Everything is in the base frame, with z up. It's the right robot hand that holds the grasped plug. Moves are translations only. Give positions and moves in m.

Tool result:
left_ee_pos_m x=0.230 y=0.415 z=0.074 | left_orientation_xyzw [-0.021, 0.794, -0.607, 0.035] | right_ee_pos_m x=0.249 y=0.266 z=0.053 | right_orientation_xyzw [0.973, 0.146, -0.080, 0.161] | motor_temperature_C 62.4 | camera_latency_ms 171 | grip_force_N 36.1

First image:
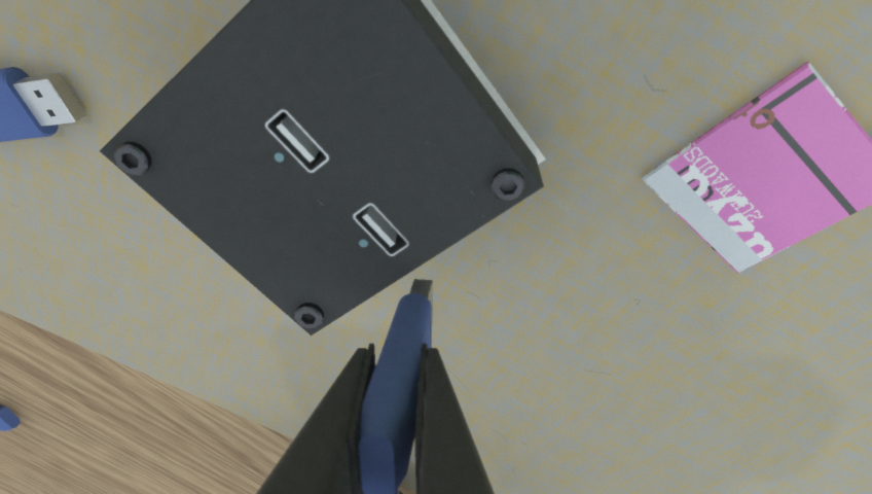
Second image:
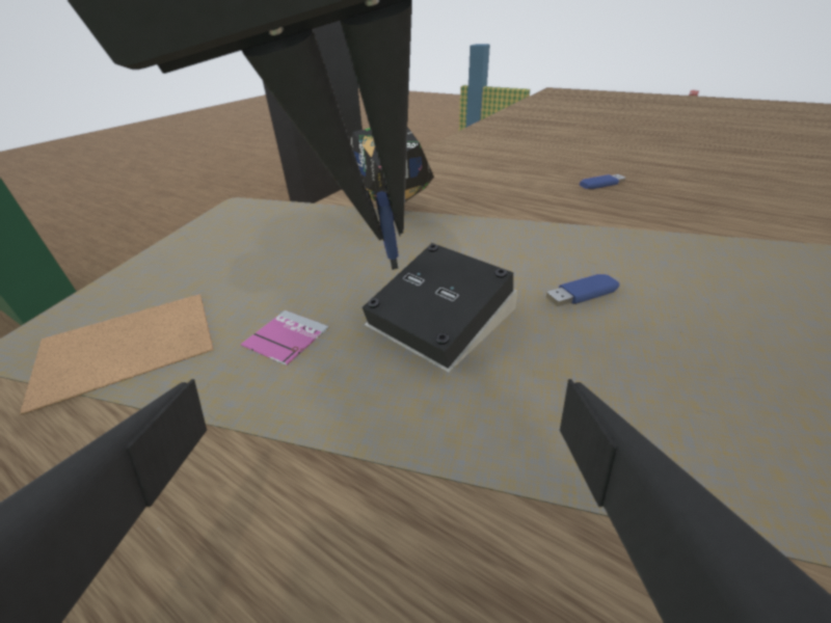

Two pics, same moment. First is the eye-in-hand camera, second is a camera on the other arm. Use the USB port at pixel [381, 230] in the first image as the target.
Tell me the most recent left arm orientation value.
[-0.021, 0.794, -0.607, 0.035]
